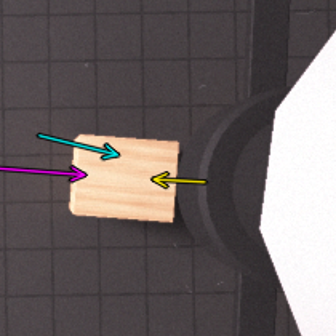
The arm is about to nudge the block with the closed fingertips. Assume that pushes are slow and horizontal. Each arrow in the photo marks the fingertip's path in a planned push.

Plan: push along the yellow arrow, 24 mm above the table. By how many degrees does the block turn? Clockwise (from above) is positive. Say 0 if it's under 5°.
0

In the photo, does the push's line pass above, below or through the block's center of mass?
Through it

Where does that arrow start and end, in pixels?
From (205, 182) to (154, 179)
